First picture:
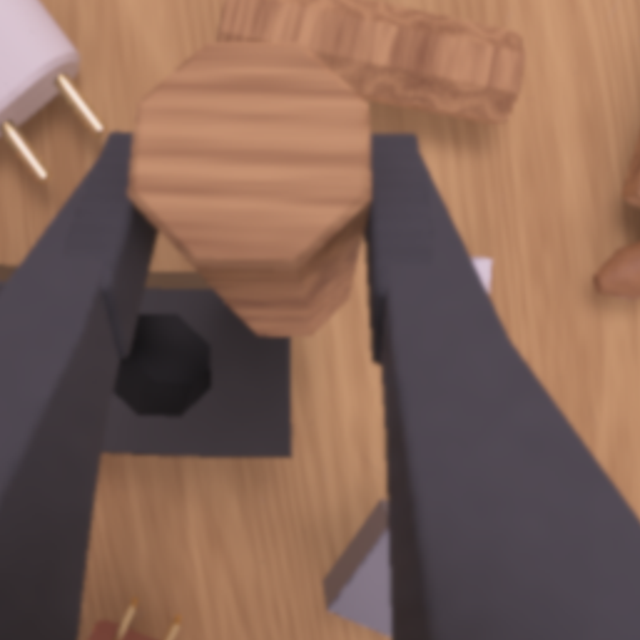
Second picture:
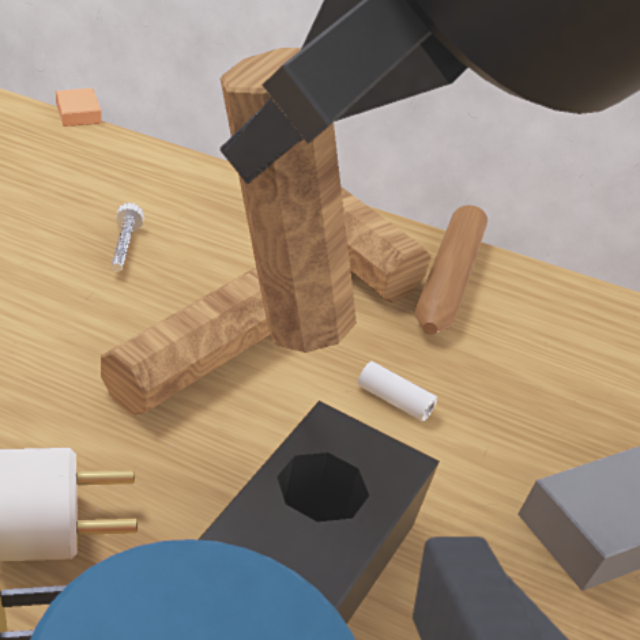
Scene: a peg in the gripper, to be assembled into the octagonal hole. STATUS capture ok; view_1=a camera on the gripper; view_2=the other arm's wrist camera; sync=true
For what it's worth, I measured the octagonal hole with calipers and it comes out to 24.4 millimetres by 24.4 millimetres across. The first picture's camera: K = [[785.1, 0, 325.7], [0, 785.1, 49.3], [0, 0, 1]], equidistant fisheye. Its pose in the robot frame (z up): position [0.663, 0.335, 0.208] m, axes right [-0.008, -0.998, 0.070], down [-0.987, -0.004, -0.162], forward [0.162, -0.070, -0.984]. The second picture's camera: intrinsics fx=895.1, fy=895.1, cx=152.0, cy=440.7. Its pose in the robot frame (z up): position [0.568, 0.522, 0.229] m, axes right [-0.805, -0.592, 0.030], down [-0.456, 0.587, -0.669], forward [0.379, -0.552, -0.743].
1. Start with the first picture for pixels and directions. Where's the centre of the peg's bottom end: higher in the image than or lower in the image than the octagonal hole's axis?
higher

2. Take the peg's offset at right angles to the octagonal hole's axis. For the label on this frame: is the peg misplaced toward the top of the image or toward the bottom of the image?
Top

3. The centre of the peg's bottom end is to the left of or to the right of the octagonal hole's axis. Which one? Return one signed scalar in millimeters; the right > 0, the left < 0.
28.6

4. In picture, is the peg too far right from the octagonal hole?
Yes

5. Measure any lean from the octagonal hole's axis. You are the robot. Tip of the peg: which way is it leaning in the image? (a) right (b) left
a

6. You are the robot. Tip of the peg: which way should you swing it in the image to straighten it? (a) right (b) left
b

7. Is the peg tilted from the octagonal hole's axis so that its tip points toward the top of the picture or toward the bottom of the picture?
down
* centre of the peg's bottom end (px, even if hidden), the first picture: (286, 274)
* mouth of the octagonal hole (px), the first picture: (157, 365)
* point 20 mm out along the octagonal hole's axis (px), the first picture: (143, 388)
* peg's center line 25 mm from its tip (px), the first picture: (278, 248)
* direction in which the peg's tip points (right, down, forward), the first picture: [0.00, 0.43, 0.90]
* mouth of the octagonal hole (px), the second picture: (322, 486)
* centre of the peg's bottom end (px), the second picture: (311, 327)
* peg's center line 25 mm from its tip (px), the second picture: (300, 252)
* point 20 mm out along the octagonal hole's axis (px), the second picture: (335, 438)
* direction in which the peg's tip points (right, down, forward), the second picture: [0.24, 0.73, 0.64]
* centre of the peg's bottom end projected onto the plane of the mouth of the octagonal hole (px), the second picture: (298, 391)
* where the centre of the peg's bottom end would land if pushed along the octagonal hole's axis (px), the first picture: (283, 259)

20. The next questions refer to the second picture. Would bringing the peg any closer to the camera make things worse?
No

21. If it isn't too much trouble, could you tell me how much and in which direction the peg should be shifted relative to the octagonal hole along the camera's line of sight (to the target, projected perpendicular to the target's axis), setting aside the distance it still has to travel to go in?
35.6 mm toward the camera

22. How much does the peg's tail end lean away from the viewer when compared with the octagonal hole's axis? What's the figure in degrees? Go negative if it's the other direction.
2

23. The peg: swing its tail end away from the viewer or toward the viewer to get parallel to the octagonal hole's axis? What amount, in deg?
2 degrees toward
